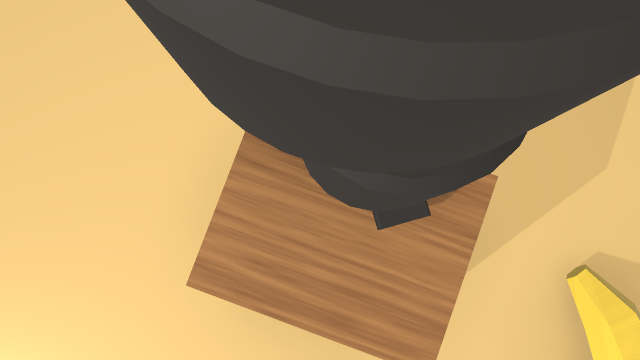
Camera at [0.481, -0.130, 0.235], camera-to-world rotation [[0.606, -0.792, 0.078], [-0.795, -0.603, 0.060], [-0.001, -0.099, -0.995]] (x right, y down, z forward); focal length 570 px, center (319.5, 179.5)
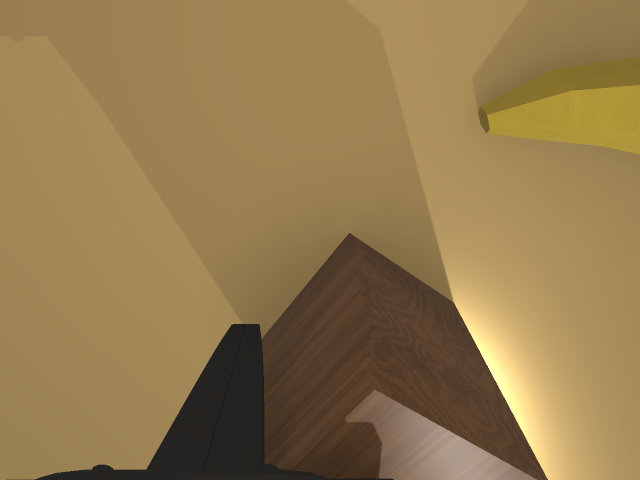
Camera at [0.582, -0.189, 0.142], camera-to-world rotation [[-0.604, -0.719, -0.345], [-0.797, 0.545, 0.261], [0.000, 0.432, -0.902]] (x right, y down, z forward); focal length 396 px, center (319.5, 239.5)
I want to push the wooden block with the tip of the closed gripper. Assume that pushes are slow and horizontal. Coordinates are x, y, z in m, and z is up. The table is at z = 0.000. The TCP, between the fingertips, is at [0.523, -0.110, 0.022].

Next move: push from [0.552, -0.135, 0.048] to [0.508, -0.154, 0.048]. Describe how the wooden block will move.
It slides, and turns clockwise by about 20° (seen from above).
